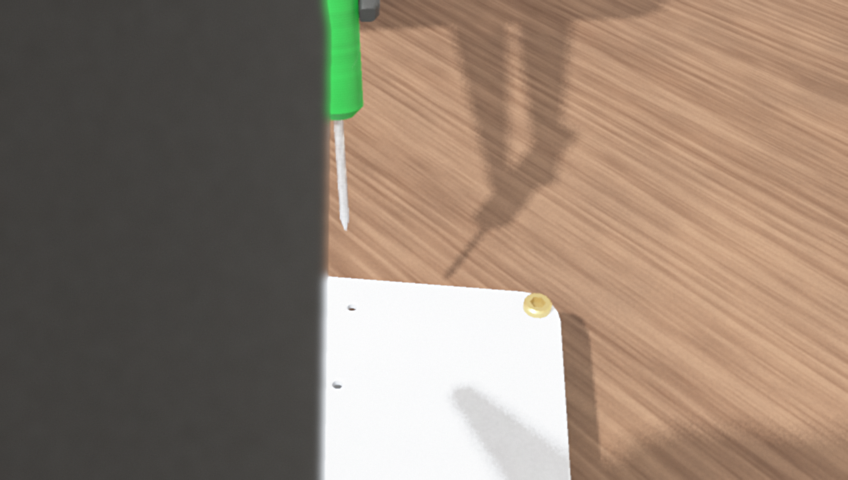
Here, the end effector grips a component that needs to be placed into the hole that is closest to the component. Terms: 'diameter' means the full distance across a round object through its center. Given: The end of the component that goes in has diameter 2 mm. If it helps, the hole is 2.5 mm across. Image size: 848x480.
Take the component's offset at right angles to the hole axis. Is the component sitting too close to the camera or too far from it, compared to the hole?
Too far
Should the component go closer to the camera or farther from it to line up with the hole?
Closer
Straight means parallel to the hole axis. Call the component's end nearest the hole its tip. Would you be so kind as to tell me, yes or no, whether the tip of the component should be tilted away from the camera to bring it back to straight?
Yes
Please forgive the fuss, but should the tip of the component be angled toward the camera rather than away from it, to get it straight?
No
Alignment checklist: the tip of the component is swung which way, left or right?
right
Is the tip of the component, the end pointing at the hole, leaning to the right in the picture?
Yes
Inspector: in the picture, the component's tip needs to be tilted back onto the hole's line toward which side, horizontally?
Left
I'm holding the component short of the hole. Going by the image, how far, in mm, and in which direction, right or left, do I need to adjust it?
1 mm, right
